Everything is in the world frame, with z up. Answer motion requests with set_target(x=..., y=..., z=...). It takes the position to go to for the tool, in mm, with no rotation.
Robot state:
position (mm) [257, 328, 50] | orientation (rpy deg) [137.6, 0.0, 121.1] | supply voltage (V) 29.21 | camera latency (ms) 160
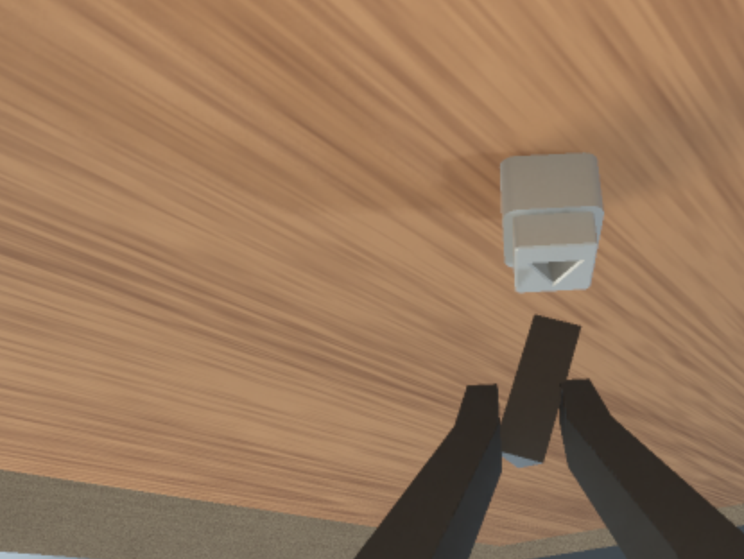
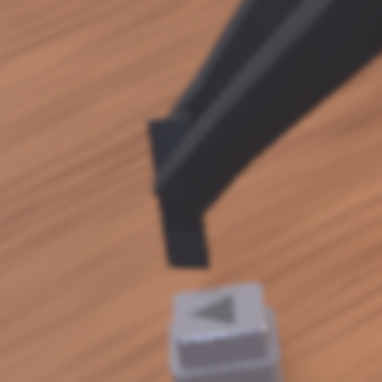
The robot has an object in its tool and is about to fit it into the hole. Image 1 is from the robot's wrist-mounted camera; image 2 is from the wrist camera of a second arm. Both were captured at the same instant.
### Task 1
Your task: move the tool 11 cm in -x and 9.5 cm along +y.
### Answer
set_target(x=147, y=423, z=50)
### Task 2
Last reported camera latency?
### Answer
160 ms
